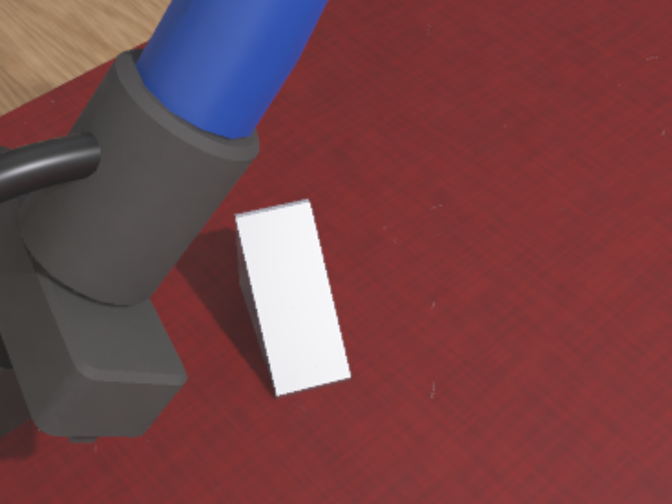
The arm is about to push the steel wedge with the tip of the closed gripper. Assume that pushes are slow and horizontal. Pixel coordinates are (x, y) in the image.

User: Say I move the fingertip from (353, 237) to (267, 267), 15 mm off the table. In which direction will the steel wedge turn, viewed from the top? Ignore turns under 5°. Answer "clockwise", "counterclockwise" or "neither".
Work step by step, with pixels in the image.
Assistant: In the image, it goes mostly left.
The center of mass is at (286, 291).
The push's line passes above the center of mass.
Pushing left, above the center of mass, turns it counterclockwise.
Answer: counterclockwise
